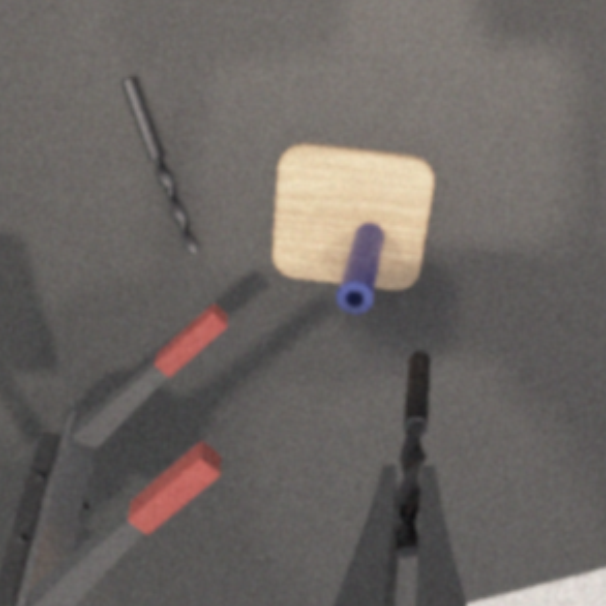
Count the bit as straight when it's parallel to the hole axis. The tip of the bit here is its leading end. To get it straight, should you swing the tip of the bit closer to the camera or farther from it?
closer
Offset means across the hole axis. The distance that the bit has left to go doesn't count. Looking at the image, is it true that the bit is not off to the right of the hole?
No
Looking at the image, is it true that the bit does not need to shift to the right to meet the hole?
Yes
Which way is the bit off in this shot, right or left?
It's off to the right.
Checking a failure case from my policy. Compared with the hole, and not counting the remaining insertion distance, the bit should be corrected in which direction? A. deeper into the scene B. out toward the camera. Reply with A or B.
A
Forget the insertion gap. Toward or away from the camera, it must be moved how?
Away from the camera
